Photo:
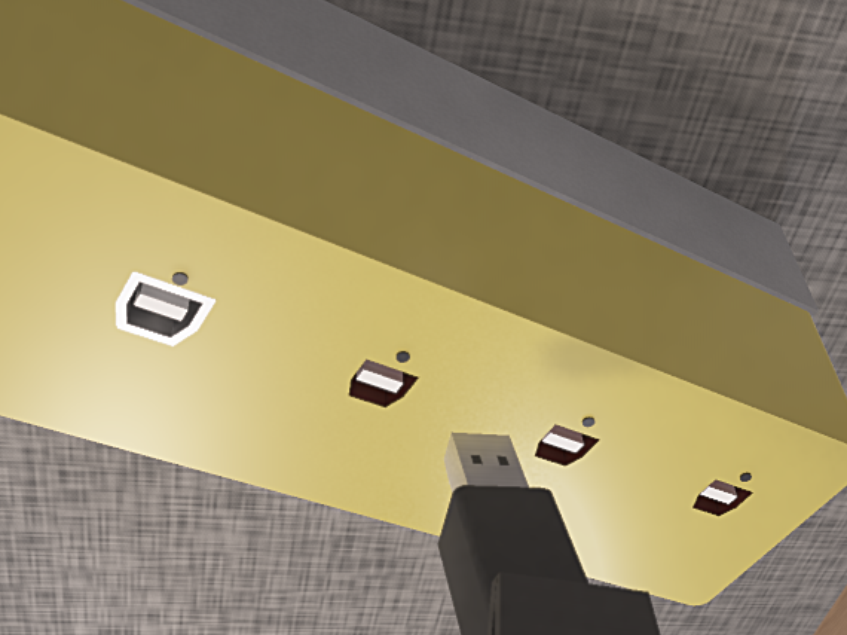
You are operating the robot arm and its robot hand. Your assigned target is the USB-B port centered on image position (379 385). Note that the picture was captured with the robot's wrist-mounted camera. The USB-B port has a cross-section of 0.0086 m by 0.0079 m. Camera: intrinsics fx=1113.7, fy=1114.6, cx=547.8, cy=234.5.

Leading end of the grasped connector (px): (473,454)
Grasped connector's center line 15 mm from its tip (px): (499,533)
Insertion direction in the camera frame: [-0.13, -0.64, 0.76]
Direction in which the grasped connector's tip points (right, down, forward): [-0.27, -0.46, 0.85]
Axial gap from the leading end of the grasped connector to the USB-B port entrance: 17.1 mm
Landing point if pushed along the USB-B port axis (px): (464,361)
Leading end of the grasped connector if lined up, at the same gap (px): (381,480)

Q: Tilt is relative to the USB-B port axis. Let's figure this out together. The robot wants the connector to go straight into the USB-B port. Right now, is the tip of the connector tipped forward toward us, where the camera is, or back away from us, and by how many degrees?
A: Back away from us, 11 degrees.

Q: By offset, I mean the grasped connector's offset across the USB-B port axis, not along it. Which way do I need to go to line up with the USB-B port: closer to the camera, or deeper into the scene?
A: Deeper into the scene.

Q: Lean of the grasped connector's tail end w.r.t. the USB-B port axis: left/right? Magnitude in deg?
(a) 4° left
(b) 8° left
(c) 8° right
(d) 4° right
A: c

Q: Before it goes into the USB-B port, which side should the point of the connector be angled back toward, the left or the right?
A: It should be angled back toward the right.

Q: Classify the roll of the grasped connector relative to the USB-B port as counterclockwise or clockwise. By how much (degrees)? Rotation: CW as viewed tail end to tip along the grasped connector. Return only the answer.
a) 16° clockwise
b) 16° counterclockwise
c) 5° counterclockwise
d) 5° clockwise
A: b

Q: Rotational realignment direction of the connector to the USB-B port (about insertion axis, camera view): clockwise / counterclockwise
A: clockwise
